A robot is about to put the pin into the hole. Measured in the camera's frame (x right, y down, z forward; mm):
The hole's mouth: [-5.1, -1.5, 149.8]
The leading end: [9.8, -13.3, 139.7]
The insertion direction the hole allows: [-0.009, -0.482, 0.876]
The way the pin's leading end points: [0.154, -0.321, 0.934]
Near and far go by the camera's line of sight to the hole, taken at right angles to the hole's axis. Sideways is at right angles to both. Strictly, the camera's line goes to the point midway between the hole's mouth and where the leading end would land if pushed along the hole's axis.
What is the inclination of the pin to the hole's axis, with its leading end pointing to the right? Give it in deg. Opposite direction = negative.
+9
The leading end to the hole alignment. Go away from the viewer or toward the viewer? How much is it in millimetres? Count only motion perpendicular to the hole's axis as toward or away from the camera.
14.4 mm away
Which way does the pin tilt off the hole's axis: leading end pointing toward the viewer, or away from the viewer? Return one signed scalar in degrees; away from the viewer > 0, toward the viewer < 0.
+10
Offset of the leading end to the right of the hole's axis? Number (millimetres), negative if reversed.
+15.7
